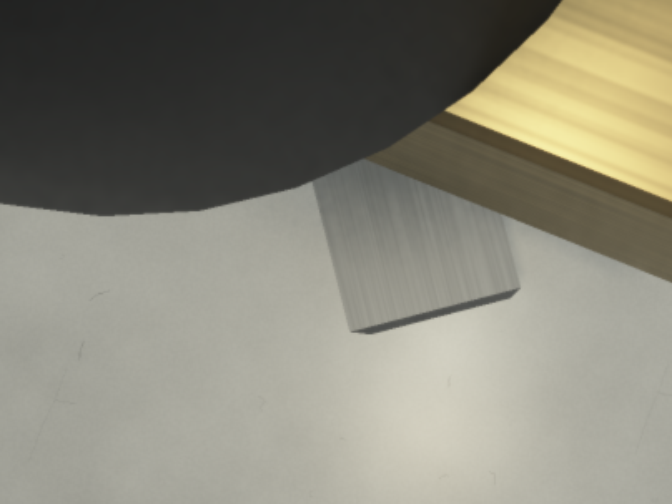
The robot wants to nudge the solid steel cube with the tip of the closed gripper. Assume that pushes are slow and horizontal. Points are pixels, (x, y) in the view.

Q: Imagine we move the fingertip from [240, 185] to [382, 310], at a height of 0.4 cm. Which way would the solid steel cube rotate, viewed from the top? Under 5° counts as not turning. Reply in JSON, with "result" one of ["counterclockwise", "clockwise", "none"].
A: {"result": "counterclockwise"}
